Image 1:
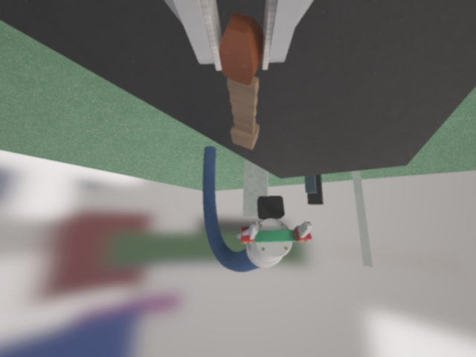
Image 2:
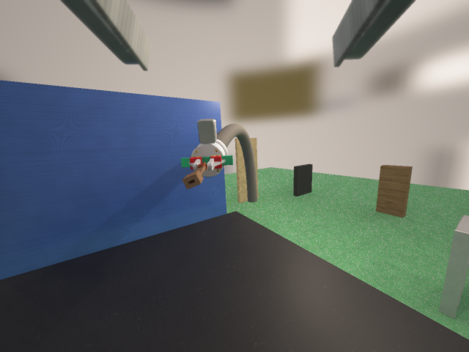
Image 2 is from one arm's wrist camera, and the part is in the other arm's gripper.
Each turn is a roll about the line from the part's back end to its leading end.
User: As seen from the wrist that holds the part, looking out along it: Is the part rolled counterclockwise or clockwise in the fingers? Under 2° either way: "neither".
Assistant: Clockwise

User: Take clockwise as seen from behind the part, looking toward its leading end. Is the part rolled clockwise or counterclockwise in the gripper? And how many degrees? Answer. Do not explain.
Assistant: Clockwise, 20°

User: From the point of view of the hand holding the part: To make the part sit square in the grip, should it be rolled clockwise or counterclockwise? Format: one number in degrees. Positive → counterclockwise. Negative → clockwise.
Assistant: 20
